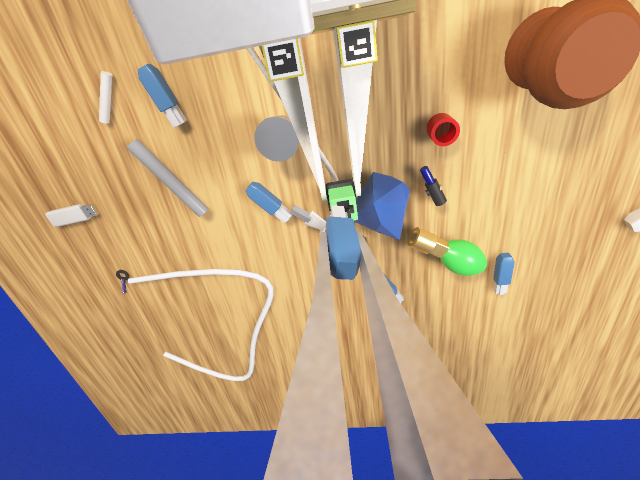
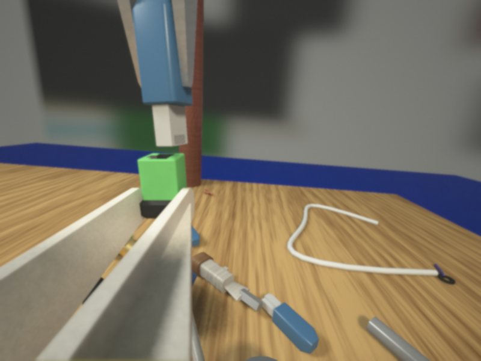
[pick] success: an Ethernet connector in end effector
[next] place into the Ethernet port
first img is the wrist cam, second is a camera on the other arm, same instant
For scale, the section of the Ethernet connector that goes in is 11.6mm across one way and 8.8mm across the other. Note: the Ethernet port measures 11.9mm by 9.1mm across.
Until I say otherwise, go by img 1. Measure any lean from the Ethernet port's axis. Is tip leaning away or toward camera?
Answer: toward
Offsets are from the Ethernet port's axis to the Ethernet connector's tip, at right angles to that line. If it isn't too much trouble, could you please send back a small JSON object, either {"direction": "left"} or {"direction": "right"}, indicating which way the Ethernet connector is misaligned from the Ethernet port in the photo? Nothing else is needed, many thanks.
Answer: {"direction": "left"}
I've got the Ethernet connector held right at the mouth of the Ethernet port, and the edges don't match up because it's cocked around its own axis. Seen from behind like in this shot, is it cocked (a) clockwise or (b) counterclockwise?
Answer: a
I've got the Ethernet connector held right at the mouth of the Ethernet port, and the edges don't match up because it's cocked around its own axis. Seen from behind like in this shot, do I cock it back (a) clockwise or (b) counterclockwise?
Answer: b
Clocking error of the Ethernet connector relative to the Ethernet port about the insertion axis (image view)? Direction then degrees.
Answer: CW 15.6 deg
